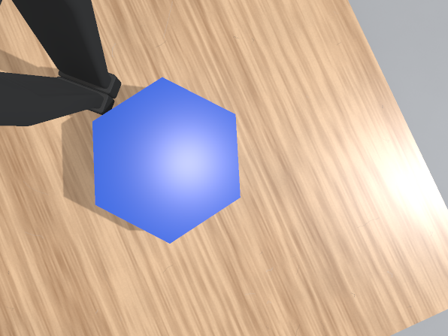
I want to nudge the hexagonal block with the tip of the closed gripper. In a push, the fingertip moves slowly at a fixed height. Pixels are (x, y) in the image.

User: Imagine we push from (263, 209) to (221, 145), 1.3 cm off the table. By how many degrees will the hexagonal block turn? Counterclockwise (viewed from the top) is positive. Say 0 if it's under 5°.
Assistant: 27
